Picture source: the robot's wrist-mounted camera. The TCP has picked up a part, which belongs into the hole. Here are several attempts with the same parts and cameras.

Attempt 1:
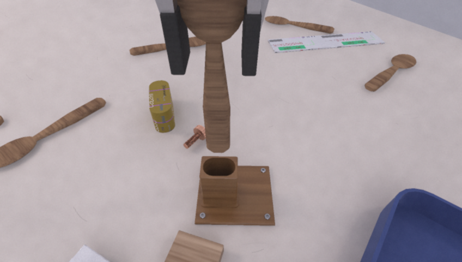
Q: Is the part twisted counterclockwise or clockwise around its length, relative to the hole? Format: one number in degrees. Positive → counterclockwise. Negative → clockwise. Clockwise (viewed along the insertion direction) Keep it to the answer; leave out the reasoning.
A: 0

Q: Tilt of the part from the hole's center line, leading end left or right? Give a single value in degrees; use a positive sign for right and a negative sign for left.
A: 0

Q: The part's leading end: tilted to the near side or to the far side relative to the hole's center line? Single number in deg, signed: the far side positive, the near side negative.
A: 0

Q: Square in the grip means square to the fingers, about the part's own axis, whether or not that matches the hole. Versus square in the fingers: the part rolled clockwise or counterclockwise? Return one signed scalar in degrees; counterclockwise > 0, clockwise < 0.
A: 0

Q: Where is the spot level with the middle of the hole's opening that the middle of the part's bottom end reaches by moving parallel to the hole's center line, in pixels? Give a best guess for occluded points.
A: (219, 166)

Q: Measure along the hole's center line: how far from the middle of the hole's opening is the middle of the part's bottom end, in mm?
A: 17.7 mm

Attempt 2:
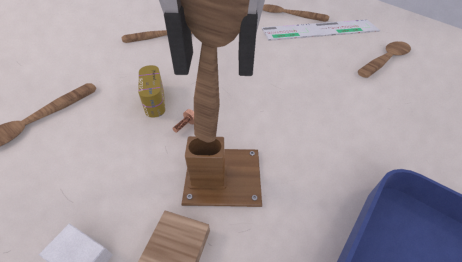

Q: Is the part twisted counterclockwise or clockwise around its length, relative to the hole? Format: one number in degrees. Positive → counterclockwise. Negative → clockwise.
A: -20

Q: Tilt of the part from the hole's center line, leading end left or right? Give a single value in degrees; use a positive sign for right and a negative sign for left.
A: -5

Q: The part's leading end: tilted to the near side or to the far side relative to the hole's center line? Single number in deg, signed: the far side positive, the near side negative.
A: 8

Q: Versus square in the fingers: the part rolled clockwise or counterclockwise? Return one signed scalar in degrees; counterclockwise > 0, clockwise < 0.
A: -21

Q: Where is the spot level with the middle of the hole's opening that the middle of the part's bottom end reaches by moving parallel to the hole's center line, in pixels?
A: (205, 146)

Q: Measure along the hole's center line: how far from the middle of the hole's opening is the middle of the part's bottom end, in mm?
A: 8.2 mm
